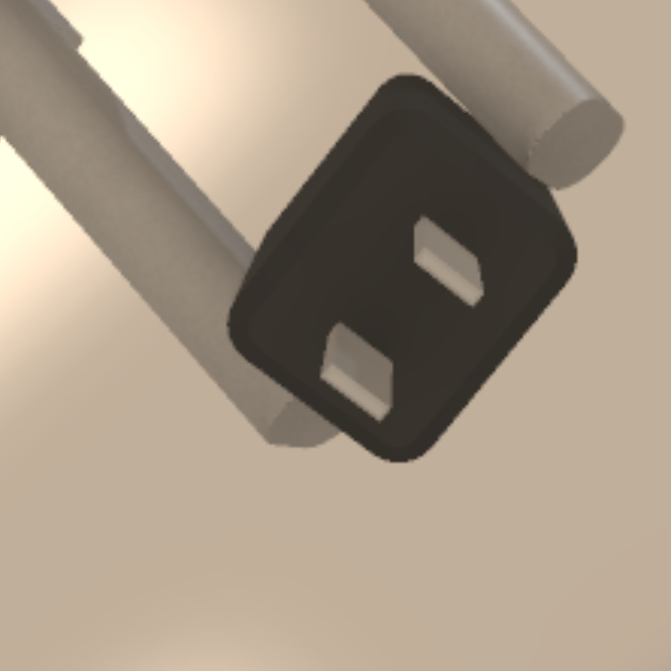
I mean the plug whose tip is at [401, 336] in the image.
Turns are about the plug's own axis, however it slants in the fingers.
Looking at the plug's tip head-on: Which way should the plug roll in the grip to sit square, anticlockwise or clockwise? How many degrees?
clockwise, 4°
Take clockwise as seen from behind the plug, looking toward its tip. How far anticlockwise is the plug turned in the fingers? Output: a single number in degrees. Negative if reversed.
-4
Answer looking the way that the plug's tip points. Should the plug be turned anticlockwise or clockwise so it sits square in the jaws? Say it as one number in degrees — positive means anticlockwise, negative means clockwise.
4
